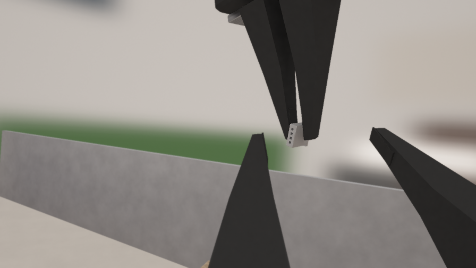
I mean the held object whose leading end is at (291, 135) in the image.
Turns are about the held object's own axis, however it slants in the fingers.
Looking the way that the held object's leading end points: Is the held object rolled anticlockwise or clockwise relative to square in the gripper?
anticlockwise
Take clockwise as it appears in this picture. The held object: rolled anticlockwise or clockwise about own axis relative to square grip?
clockwise
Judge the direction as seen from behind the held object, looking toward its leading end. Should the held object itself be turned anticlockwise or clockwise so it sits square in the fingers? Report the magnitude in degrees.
20° clockwise
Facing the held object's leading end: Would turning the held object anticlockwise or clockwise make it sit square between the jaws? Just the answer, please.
anticlockwise
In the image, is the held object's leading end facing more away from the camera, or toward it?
toward
